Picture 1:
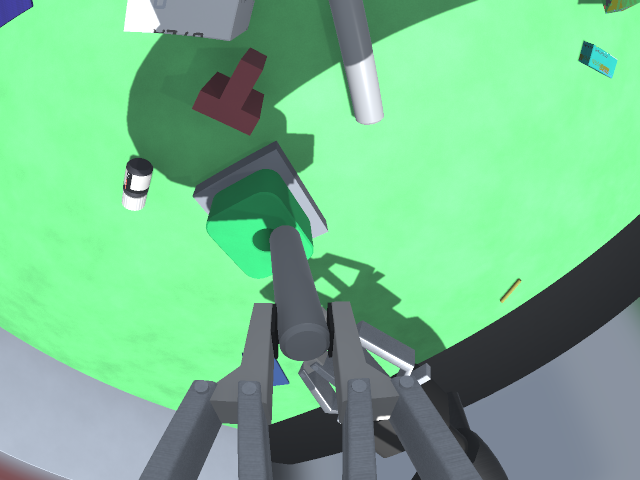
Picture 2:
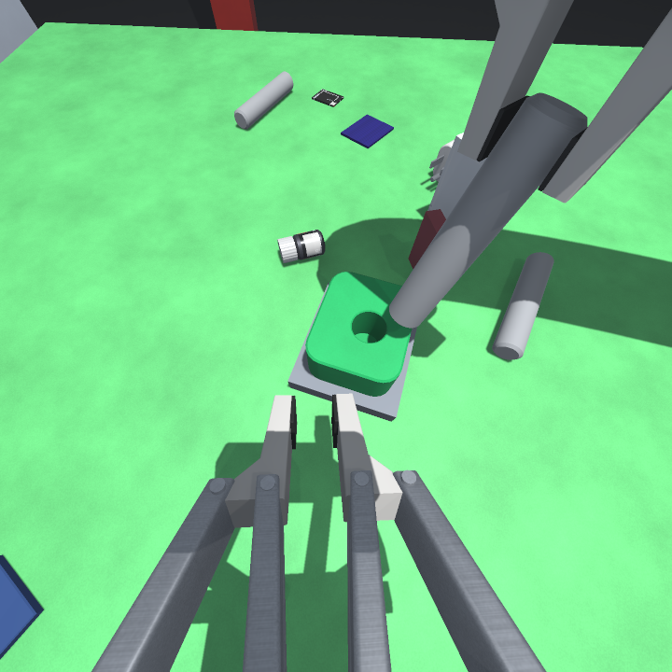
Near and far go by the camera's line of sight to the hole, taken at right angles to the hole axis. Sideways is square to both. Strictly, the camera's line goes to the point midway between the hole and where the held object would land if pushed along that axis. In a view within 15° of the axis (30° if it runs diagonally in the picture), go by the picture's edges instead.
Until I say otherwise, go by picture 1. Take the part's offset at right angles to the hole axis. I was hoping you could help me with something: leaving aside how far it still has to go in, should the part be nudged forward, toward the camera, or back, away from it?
back

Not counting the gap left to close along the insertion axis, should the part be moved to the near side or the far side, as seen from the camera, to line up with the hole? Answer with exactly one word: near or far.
far

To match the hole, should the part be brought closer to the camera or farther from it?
Farther

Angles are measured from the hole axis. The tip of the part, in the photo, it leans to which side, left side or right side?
left

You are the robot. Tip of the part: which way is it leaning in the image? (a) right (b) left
b

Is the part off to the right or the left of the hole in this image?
The right

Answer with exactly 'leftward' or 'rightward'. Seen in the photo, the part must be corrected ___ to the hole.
leftward

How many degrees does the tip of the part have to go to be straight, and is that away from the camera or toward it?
16°, toward the camera

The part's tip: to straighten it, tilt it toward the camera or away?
Toward, by 16°.
